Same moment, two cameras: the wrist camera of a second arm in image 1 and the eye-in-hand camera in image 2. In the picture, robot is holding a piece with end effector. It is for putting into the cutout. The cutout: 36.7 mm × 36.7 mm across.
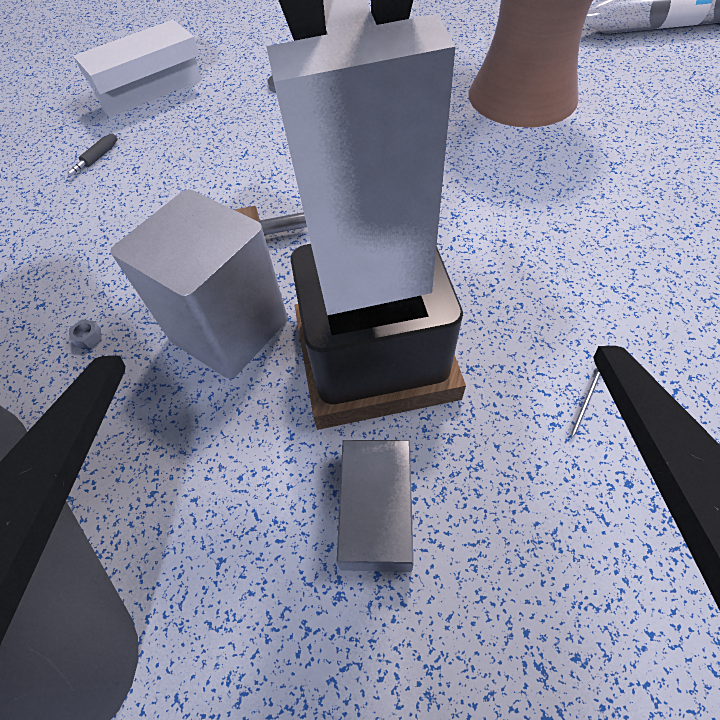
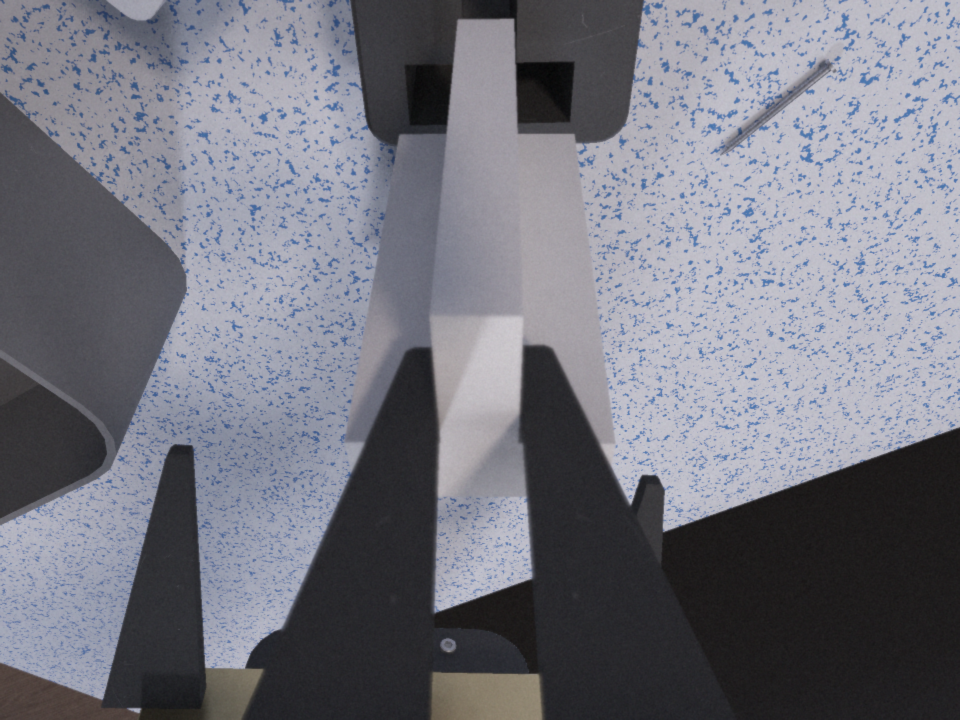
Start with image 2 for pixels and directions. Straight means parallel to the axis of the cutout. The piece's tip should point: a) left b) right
a
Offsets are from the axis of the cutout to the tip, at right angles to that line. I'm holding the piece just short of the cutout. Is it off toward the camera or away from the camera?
It's off away from the camera.
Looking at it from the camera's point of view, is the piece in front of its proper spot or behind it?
behind
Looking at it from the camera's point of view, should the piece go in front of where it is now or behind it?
front
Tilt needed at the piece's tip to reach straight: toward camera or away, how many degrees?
Away, 2°
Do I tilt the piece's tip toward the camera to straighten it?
No.
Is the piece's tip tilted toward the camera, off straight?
Yes.
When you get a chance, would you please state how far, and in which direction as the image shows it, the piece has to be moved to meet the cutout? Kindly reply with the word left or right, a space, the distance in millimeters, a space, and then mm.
right 1.4 mm
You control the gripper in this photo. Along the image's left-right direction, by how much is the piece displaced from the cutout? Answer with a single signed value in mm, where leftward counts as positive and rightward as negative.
+1.4 mm
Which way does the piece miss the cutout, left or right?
left
